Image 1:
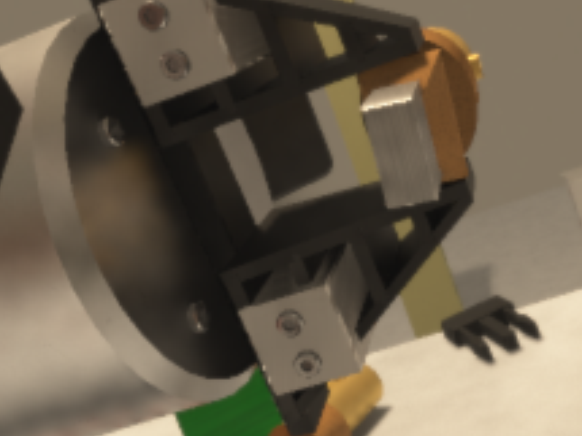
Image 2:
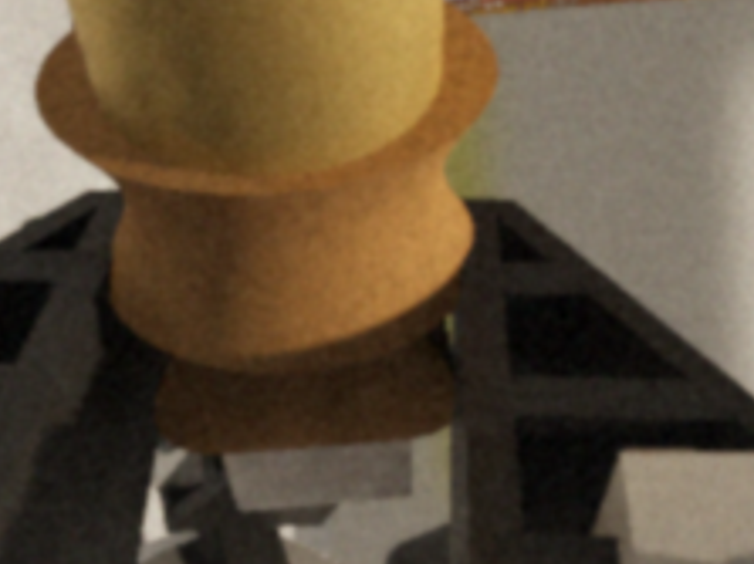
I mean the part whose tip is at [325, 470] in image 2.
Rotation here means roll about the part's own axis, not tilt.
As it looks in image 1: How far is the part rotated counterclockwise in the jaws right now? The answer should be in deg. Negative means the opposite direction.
-7
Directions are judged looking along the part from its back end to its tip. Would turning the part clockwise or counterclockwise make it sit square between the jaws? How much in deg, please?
clockwise, 7 degrees
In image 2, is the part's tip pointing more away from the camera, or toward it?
away
